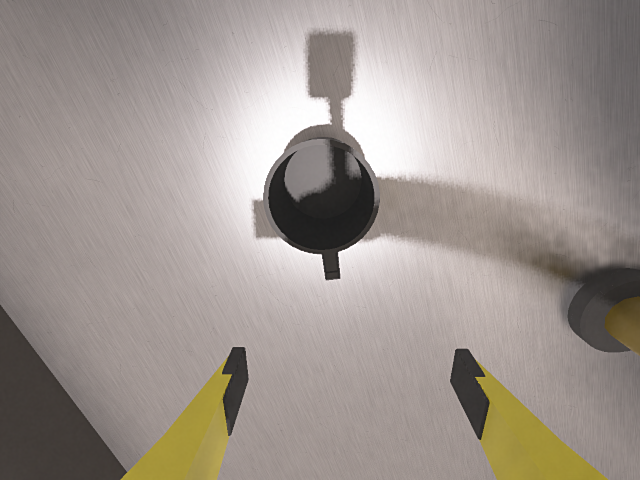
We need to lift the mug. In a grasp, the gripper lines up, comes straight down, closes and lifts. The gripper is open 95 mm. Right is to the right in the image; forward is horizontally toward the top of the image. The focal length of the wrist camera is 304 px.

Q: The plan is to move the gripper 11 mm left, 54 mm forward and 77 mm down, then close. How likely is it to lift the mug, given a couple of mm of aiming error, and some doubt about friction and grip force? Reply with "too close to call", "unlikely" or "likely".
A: unlikely

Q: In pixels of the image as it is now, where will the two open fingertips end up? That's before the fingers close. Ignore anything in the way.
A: [253, 211] and [401, 210]

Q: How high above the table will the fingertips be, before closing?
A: 95 mm

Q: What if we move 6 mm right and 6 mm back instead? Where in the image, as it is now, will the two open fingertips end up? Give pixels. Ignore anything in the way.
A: [260, 373] and [462, 375]

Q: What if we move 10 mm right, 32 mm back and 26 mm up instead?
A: [261, 468] and [488, 472]

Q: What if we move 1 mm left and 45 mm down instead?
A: [264, 310] and [421, 311]
